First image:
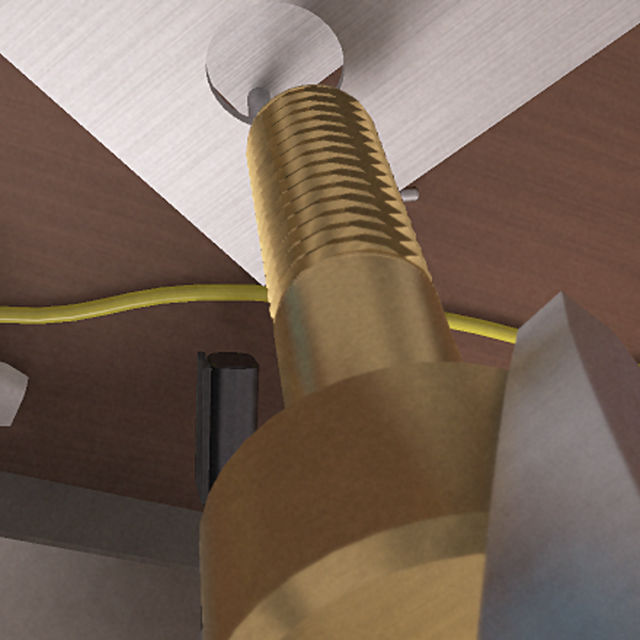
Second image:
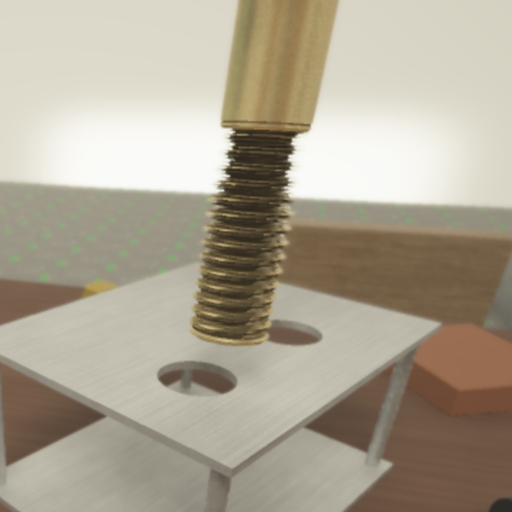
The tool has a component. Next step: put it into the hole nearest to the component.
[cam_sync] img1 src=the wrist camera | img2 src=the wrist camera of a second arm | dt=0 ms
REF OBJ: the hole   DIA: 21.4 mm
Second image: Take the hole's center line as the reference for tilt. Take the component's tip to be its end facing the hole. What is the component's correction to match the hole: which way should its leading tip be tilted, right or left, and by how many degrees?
Right, 1.5 degrees

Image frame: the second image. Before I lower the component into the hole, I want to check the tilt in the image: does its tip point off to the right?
No

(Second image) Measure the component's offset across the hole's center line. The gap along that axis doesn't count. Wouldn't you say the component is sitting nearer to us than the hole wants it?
Yes

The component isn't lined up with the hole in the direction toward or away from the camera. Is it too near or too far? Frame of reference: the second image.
Too near

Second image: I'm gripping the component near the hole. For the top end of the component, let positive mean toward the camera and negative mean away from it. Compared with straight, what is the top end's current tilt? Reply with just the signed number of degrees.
-5.5

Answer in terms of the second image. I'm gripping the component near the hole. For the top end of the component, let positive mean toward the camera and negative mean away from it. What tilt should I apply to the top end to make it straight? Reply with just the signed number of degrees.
5.5

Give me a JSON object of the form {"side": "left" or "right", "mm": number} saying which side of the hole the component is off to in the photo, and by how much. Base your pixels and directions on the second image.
{"side": "right", "mm": 6}
